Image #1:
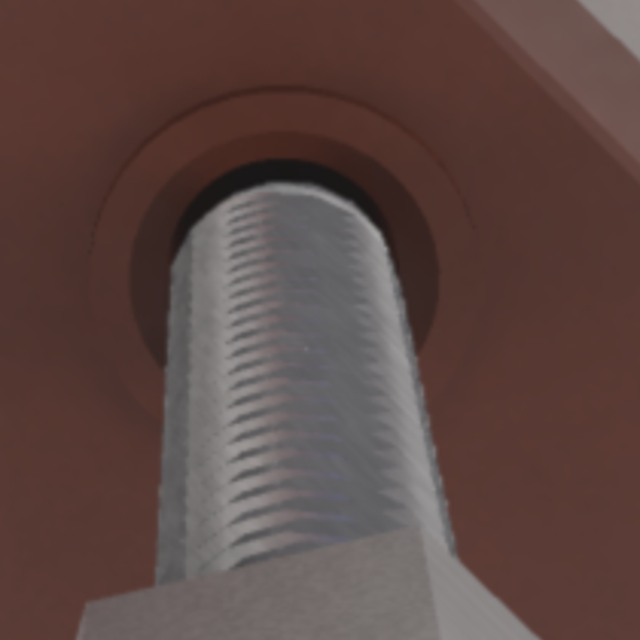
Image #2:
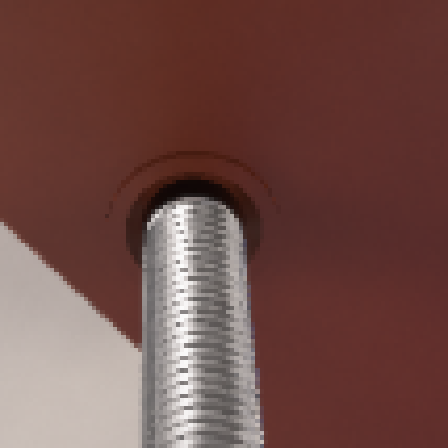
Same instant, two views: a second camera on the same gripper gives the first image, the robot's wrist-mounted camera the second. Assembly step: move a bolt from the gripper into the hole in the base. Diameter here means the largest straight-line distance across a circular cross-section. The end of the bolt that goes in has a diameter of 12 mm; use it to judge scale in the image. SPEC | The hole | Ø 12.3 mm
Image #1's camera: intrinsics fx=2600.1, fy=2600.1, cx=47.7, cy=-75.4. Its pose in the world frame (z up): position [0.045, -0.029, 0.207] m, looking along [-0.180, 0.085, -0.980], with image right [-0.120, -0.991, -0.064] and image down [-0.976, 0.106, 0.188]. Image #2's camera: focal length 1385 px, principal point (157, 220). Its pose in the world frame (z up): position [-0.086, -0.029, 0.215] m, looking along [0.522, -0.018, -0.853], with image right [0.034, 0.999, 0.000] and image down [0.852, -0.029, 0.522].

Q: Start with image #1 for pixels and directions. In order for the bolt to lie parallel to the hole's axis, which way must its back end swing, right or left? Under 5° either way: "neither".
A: neither
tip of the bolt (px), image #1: (284, 288)
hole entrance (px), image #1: (283, 281)
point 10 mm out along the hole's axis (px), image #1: (288, 346)
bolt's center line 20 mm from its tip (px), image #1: (295, 433)
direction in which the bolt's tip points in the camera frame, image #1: [0.06, -0.19, 0.98]
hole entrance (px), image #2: (193, 231)
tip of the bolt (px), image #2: (193, 237)
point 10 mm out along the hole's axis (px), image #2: (195, 278)
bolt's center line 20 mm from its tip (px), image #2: (197, 338)
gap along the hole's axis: 1 mm
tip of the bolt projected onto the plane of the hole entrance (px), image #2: (193, 231)
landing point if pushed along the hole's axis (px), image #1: (283, 280)
